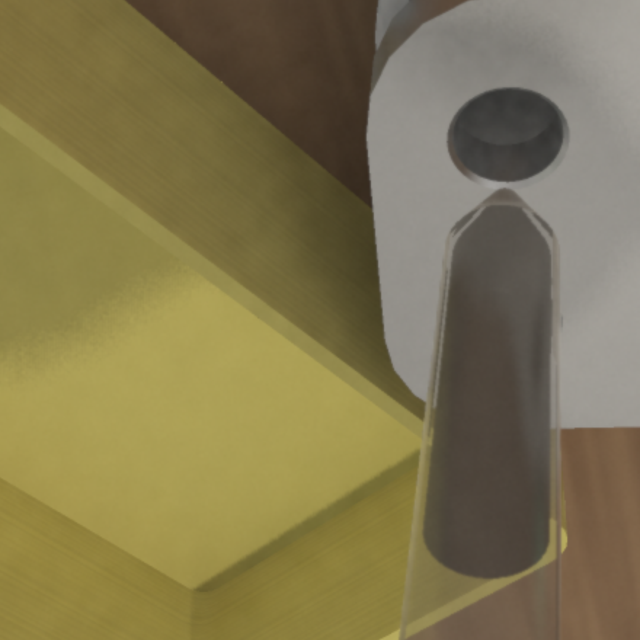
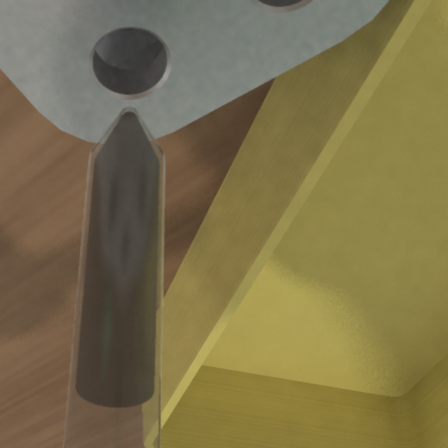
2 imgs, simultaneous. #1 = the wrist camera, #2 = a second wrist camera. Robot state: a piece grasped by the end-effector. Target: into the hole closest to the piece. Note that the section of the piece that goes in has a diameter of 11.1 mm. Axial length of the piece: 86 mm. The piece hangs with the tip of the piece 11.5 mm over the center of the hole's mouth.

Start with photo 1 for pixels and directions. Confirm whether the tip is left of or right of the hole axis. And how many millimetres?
left, 0.6 mm
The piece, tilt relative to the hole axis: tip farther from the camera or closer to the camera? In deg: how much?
farther, 6 degrees
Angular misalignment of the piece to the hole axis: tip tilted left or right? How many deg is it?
right, 3 degrees
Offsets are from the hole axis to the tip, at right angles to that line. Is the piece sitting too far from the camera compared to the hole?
No
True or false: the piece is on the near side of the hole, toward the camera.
True
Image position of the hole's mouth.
(508, 140)
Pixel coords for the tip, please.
(504, 199)
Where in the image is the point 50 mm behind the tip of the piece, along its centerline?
(484, 562)
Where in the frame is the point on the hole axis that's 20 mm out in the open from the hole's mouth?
(513, 258)
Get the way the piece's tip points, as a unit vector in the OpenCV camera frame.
[0.09, -0.64, 0.77]
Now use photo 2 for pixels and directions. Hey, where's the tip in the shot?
(129, 113)
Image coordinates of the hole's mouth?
(129, 64)
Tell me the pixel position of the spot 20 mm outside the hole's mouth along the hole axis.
(131, 145)
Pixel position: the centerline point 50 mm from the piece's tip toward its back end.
(113, 409)
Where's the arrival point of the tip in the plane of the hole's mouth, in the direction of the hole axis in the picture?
(128, 69)
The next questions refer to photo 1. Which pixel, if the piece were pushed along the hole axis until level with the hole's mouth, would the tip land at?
(502, 135)
